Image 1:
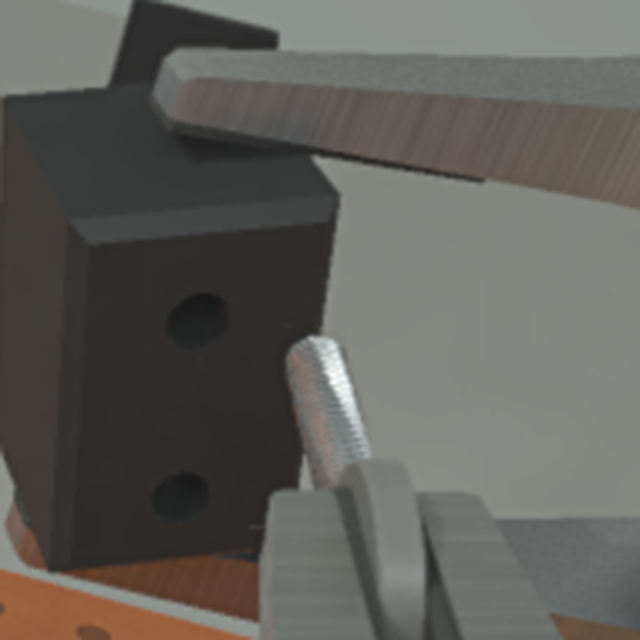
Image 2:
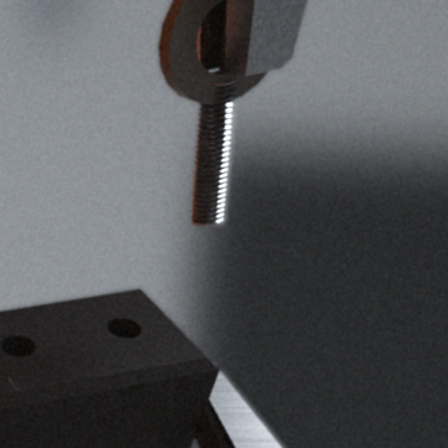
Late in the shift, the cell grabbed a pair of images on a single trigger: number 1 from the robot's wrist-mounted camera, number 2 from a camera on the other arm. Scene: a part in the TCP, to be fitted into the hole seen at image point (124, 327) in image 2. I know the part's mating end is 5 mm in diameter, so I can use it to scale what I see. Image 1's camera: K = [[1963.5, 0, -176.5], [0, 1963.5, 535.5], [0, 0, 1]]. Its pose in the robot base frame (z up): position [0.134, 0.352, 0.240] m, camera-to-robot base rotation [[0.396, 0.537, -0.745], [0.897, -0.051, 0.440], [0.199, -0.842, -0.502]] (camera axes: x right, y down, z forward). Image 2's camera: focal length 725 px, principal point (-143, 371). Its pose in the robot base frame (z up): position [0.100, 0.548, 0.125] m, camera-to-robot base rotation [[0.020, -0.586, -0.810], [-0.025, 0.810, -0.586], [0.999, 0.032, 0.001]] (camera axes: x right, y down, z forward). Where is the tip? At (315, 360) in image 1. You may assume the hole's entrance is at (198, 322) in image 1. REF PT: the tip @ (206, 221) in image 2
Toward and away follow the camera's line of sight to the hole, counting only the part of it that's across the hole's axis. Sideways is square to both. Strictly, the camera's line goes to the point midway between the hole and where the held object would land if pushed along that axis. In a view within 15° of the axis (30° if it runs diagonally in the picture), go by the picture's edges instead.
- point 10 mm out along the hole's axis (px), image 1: (231, 377)
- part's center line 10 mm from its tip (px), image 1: (334, 435)
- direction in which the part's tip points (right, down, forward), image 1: [0.04, -0.66, 0.75]
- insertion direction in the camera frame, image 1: [-0.15, -0.58, 0.80]
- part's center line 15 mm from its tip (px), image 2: (214, 125)
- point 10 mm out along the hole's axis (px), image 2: (135, 280)
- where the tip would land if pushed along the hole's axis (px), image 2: (174, 329)
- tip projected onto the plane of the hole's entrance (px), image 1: (234, 240)
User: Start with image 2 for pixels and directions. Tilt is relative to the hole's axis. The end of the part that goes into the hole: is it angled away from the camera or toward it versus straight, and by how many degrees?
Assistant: Toward the camera, 6°
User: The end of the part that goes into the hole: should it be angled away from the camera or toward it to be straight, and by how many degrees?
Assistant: Away from the camera, 6°
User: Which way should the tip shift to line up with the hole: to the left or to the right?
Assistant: left
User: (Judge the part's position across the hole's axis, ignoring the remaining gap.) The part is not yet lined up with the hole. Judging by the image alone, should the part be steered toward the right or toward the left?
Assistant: Toward the left
